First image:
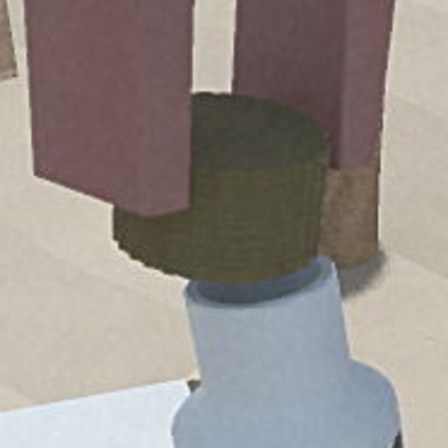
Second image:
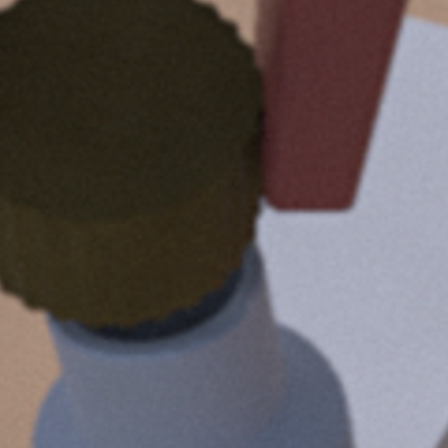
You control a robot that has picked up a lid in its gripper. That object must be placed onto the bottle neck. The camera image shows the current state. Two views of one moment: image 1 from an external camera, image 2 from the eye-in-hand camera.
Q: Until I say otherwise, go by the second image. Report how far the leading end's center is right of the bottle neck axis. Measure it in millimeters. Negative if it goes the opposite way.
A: -2
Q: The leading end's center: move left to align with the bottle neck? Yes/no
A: No
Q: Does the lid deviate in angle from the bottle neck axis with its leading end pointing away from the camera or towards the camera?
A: Away
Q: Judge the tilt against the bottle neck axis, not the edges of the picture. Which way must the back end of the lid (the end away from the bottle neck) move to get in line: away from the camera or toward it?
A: Away from the camera
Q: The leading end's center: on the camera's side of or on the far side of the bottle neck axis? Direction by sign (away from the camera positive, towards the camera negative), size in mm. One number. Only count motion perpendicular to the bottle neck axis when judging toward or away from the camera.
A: +4
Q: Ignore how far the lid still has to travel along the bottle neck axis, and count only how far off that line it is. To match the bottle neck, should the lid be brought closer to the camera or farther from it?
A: Closer
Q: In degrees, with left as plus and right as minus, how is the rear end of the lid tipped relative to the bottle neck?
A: -5.4°
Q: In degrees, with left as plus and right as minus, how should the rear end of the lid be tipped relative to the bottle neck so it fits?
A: +5.4°
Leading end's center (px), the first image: (216, 238)
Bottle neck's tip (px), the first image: (259, 278)
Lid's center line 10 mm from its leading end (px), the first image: (221, 163)
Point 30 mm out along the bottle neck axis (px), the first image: (216, 44)
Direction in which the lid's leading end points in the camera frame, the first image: [-0.12, 0.85, 0.52]
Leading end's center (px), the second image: (112, 201)
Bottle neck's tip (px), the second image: (151, 276)
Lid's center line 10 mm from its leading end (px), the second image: (105, 127)
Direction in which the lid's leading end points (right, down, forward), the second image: [0.06, 0.57, 0.82]
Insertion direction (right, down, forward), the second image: [0.19, 0.72, 0.66]
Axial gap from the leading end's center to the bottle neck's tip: 6 mm
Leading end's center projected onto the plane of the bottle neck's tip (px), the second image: (124, 250)
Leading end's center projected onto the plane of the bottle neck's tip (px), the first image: (224, 280)
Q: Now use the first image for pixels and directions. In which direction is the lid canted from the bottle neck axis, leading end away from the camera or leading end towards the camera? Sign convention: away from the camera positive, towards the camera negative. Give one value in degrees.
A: +4.5
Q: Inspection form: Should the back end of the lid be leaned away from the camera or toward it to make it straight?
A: The back end should be leaned 4.5° away from the camera.
